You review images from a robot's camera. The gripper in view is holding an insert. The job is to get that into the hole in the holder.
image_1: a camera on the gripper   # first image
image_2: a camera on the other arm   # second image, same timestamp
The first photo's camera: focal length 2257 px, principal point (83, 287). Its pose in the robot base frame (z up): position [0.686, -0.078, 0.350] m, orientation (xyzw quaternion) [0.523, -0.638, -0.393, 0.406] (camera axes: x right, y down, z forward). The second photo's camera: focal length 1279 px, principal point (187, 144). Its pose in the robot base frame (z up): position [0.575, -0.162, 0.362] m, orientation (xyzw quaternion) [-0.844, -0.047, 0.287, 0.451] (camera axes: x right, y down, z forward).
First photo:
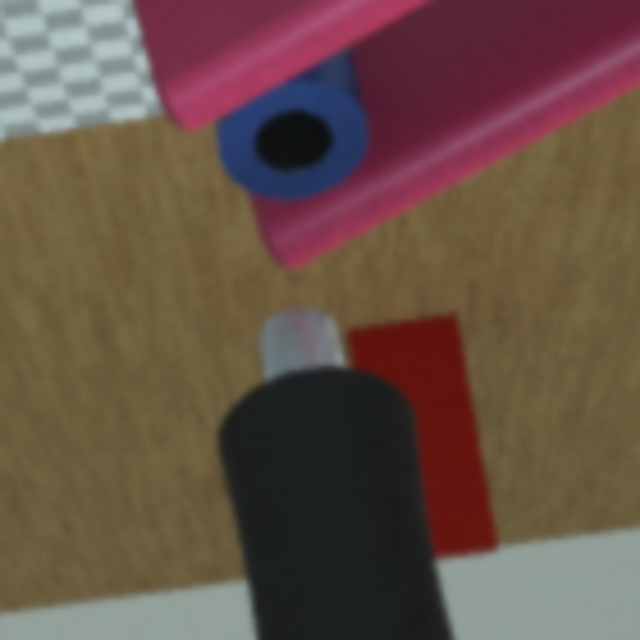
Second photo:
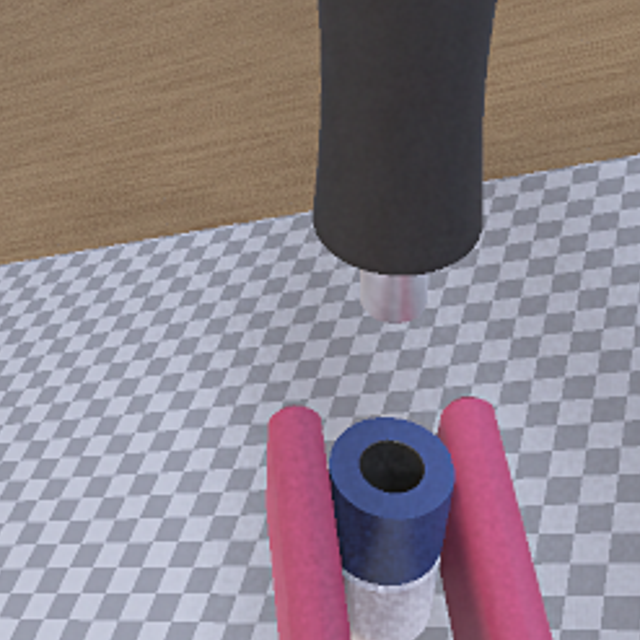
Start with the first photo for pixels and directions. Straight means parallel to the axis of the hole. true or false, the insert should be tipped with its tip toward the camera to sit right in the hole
false
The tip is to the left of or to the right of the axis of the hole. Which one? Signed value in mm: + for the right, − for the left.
-2.1
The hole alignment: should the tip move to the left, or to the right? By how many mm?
right, 2.1 mm
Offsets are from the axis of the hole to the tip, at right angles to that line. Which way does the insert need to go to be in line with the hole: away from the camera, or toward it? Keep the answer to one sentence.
It needs to go toward the camera.
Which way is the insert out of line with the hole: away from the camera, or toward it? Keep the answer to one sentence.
It is out of line away from the camera.
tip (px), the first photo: (297, 334)
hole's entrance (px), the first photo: (293, 141)
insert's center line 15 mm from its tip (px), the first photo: (326, 489)
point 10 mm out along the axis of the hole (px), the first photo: (307, 222)
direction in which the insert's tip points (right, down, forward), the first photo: [-0.06, -0.70, 0.71]
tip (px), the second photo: (393, 300)
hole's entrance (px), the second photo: (391, 466)
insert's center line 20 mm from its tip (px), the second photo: (400, 122)
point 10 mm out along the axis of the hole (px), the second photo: (401, 398)
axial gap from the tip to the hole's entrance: 20.0 mm
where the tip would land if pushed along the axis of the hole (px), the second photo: (376, 444)
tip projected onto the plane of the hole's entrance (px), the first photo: (270, 165)
